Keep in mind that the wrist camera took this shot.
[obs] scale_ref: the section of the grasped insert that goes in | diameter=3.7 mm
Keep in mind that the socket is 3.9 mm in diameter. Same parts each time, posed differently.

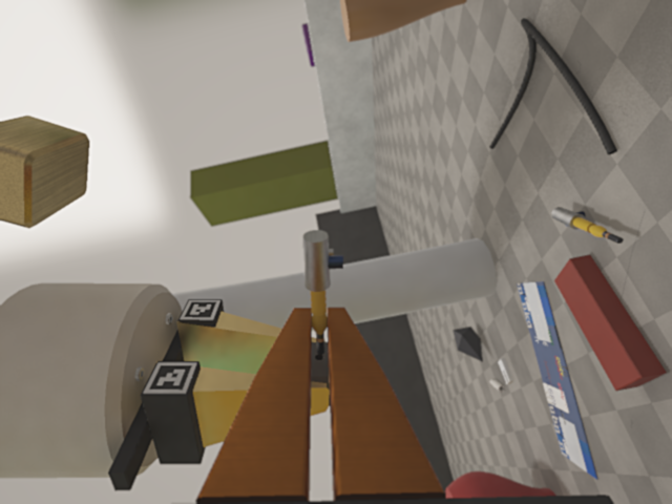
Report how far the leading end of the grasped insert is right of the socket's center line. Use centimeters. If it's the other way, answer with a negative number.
+0.08
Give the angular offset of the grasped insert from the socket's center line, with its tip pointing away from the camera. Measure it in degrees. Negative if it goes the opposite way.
+4
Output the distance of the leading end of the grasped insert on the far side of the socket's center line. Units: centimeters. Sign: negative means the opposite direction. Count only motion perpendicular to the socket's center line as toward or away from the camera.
-0.18
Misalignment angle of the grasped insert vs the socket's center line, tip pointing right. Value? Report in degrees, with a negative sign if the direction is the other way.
+2

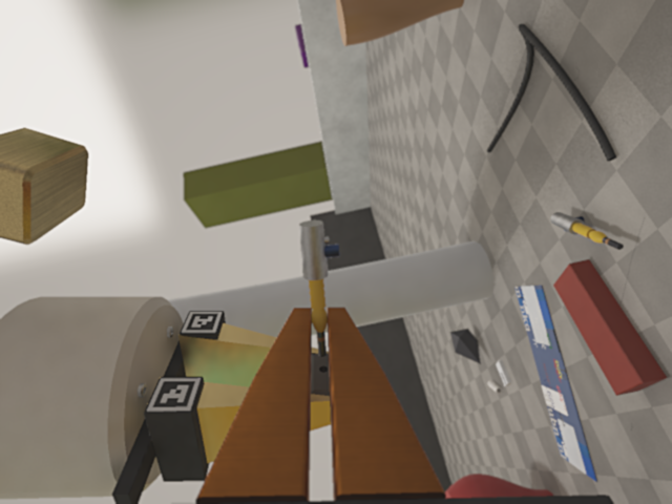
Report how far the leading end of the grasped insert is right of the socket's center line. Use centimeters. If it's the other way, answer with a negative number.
-0.04
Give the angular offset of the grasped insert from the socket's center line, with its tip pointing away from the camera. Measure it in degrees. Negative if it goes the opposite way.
-8
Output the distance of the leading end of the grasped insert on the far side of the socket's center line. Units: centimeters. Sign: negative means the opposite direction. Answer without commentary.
-0.12
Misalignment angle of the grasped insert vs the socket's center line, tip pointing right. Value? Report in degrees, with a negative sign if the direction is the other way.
+4

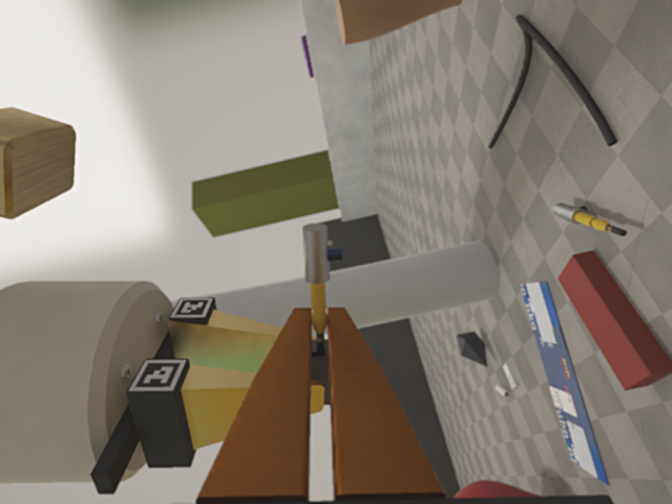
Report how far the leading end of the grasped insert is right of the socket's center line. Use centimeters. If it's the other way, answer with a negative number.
+0.30
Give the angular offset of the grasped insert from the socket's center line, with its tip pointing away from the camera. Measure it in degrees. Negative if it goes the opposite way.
-2
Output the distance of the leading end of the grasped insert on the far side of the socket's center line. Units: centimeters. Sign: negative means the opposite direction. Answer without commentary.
+0.01
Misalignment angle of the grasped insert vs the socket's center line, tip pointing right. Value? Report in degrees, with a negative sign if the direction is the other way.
+1

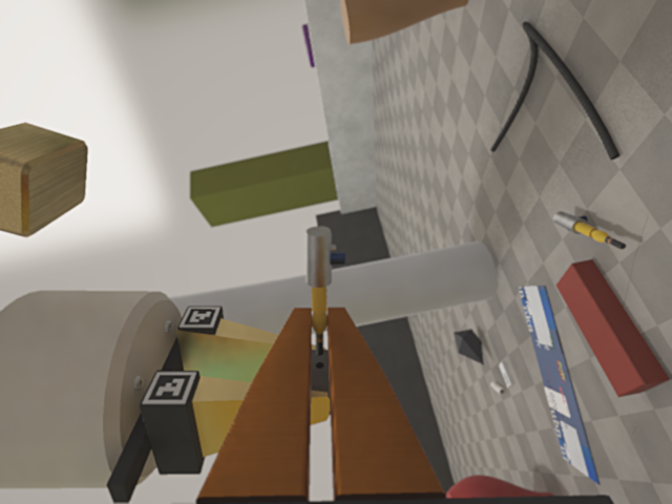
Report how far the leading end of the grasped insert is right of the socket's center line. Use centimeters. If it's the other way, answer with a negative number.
0.00
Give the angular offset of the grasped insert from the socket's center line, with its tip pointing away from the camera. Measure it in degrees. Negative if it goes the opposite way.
0
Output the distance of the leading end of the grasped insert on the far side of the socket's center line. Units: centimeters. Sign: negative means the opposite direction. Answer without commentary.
0.00
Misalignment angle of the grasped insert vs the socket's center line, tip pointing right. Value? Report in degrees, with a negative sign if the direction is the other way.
0

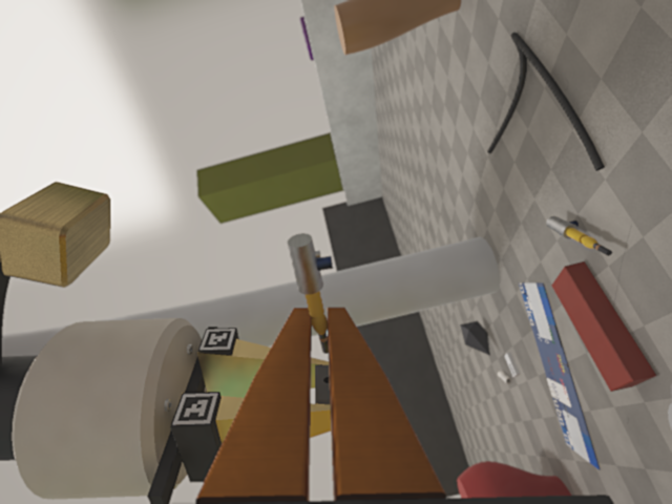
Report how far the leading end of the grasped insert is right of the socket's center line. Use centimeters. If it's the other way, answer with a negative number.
+0.04
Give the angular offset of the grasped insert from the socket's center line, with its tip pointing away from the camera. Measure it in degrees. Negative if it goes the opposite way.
+4
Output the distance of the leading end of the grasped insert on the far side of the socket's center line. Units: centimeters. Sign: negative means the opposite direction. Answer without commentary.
-0.79
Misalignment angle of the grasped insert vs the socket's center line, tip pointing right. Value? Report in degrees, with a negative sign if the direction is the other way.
+7

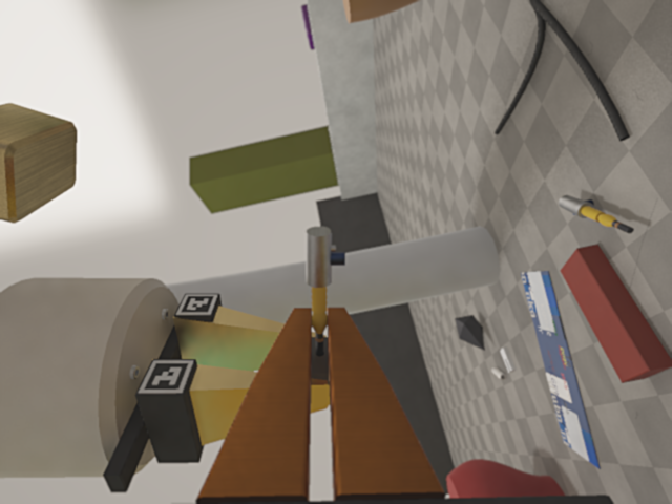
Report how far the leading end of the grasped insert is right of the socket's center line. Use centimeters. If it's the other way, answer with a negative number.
-0.01
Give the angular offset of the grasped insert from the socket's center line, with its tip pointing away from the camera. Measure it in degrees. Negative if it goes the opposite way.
-2
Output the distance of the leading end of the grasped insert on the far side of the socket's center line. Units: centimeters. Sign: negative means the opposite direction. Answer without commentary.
-0.01
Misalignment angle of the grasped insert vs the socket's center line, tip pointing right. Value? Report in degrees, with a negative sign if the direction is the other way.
0

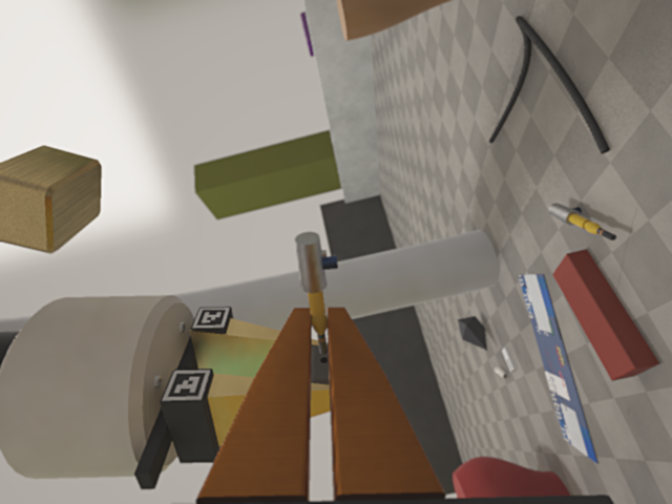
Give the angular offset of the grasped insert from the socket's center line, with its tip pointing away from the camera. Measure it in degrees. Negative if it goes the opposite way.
+3
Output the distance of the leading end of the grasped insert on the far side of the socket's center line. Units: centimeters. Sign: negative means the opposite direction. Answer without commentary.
-0.85
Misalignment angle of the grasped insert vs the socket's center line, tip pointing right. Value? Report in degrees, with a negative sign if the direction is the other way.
+4

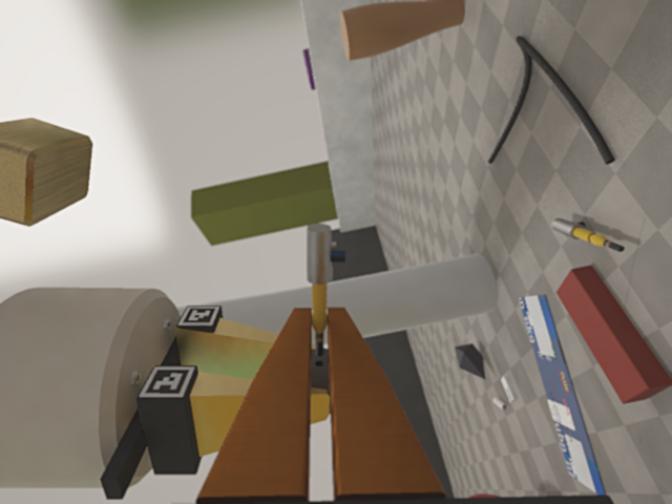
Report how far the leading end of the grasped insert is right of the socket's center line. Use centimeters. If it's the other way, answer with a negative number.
0.00
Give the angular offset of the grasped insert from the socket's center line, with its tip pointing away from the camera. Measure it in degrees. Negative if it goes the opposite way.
0
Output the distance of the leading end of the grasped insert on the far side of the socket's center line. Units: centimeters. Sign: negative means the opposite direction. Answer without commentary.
-0.01
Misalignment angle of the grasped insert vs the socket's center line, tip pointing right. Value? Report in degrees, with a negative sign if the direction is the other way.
0
